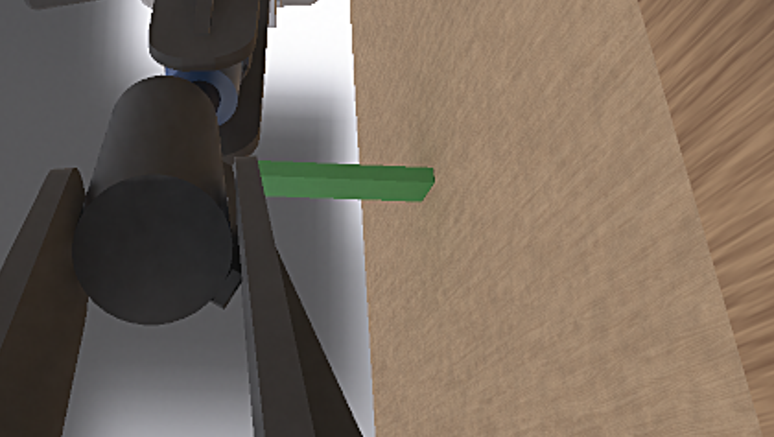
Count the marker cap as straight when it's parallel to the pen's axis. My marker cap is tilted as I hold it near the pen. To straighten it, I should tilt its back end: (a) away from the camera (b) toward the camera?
a
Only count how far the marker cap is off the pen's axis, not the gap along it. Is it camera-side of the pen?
Yes.
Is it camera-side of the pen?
Yes.
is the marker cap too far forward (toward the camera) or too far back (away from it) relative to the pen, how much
too far forward, 1.8 mm
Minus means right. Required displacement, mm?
-5.5 mm
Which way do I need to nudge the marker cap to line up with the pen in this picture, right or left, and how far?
Right, 5.5 mm
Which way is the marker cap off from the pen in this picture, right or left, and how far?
Left, 5.5 mm
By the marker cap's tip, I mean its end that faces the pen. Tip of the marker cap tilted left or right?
Left
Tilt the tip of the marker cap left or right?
Right
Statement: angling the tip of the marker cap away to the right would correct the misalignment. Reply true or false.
true
